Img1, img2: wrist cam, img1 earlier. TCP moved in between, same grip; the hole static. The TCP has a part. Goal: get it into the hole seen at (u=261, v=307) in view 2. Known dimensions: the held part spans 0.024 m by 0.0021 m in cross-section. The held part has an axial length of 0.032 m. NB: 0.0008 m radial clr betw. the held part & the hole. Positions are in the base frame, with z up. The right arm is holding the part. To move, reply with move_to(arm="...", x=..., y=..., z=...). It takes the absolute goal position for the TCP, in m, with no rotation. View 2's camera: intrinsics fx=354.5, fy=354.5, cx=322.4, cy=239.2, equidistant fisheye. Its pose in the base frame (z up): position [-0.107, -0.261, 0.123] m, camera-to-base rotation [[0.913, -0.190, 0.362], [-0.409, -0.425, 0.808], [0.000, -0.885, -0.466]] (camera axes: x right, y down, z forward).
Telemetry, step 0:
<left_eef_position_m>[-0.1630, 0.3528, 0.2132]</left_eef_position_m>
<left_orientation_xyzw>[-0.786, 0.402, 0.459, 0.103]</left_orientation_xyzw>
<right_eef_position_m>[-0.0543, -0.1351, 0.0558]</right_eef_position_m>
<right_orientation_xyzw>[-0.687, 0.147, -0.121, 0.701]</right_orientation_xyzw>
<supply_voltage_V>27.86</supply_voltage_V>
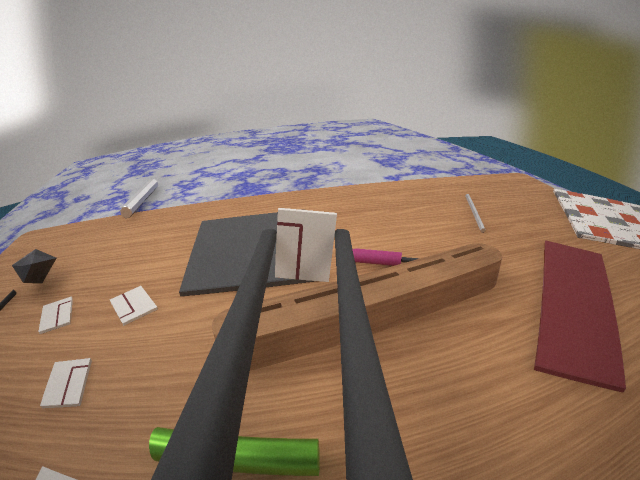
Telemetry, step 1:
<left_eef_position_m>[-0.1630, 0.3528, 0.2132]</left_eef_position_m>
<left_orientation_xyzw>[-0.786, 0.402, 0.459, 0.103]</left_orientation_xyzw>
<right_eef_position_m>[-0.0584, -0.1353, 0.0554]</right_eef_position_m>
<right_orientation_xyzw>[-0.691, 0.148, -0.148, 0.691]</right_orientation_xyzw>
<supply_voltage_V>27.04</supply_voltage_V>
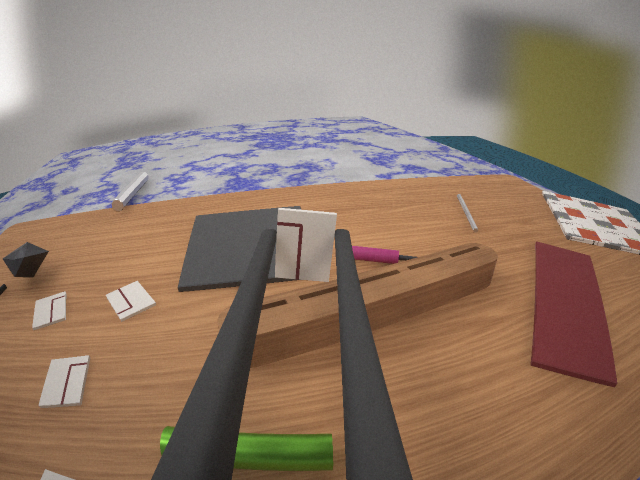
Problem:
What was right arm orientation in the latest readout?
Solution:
[-0.691, 0.148, -0.148, 0.691]
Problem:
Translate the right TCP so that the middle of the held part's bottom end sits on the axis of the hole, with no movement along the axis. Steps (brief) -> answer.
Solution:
Now at [-0.0584, -0.1353, 0.0554]
Move by [-0.0186, 0.0062, 0.0000]
x: -0.0584 - 0.0186 = -0.0770
y: -0.1353 + 0.0062 = -0.1291
z: 0.0554 + 0.0000 = 0.0554
So: move_to(arm="right", x=-0.0770, y=-0.1291, z=0.0554)
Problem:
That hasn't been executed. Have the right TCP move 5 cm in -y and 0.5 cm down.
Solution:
move_to(arm="right", x=-0.0584, y=-0.1853, z=0.0504)
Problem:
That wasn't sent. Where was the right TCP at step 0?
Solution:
[-0.0543, -0.1351, 0.0558]
